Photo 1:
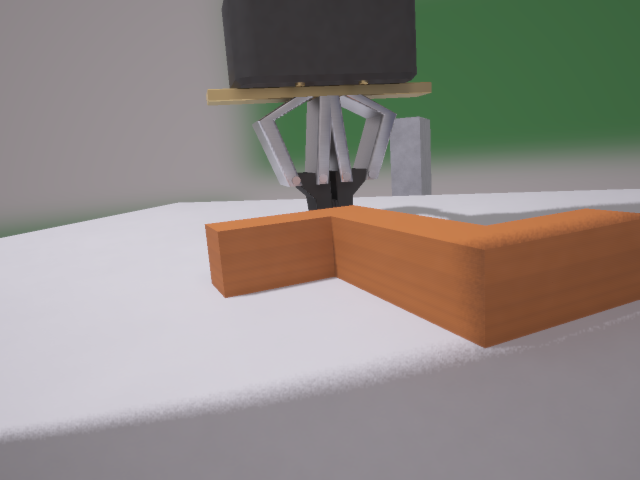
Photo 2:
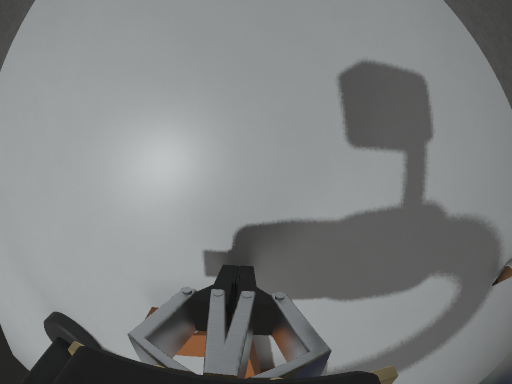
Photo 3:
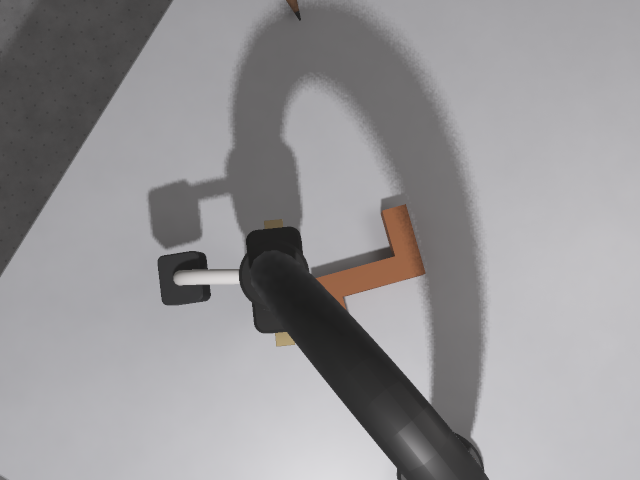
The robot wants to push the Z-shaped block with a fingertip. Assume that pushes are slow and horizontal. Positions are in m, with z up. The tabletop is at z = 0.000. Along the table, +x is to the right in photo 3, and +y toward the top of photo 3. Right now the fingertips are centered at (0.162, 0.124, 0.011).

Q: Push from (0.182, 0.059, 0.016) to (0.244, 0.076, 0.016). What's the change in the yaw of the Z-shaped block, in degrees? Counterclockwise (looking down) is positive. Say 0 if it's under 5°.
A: 18
